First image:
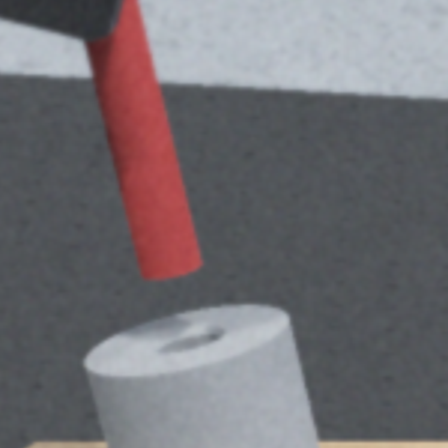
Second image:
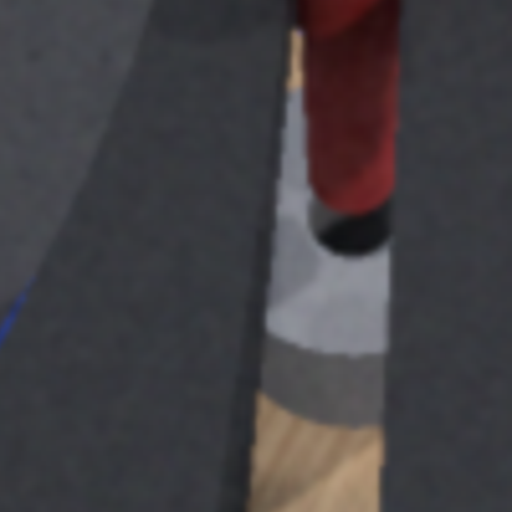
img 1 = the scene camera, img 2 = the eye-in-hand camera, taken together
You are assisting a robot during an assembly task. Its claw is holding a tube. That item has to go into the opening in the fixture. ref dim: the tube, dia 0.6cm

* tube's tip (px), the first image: [171, 269]
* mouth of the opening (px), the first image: [187, 339]
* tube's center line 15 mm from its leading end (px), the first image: [135, 122]
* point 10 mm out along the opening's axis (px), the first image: [163, 244]
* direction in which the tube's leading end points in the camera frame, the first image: [0.16, 0.91, 0.39]
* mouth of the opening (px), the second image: [352, 211]
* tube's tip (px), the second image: [351, 171]
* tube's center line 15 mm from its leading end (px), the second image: [350, 82]
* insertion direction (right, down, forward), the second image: [-0.02, 0.50, 0.87]
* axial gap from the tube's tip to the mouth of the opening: 7 mm
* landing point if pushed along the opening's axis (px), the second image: [352, 208]
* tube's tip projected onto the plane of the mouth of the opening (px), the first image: [189, 339]

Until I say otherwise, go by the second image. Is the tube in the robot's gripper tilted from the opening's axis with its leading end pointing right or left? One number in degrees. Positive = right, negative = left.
0

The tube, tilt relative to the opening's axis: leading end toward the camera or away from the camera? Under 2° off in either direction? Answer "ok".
ok

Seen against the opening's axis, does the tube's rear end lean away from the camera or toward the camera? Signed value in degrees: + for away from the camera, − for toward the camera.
0

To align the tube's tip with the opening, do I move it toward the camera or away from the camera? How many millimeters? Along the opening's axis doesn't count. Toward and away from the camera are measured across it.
0 mm
